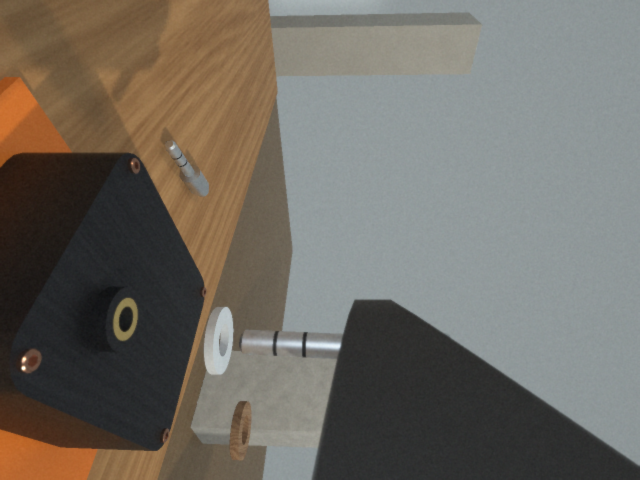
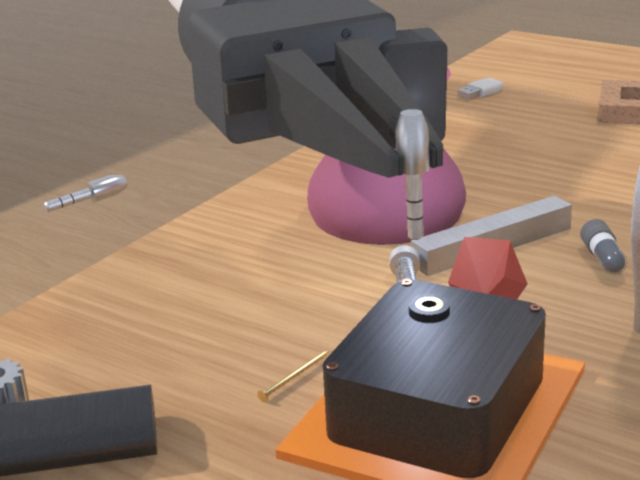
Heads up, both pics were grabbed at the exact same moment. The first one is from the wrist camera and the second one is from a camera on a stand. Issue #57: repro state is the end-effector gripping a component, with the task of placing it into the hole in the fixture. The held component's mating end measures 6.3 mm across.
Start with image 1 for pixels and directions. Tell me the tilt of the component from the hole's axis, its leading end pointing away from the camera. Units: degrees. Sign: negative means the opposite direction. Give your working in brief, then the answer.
If it were straight, the component would be seen about 76° from end-on
It's seen about 74° from end-on
Its back end leans 76 - 74 = 2° closer to the camera, so its leading end points farther from the camera
So: +2
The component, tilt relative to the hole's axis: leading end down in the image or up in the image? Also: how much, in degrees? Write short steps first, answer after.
Leading end at (241, 341)
20 mm back along its center line: (316, 345)
If it were straight, that would be at (317, 343)
The difference has a component of 1.6 px down in the image
At about 3.98 px/mm, that's 1.6 / 3.98 = 0.4 mm
Its back end leans asin(0.4 / 20) = 1° that way, so its leading end points up in the image
So: 1 degree up
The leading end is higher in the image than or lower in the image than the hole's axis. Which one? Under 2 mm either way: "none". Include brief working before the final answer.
Leading end at (241, 341), hole at (126, 319)
Gap along the axis ≈ 31.7 mm
Pushed straight in, it lands at (125, 339)
Its miss has a component of 20.1 px down in the image
Scale that way ≈ 3.86 px/mm
Offset = 20.1 / 3.86 = 5.2 mm
So: lower
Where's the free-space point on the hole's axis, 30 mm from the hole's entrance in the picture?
(235, 321)
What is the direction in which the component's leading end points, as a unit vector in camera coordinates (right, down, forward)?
[-1.00, -0.02, 0.08]
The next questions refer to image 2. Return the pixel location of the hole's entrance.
(429, 303)
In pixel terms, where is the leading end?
(415, 237)
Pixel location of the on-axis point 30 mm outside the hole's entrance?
(428, 240)
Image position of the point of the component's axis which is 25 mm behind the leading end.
(413, 180)
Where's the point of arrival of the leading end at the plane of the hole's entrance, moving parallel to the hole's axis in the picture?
(416, 305)
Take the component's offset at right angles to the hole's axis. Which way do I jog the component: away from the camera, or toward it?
away
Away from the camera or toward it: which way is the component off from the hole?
toward
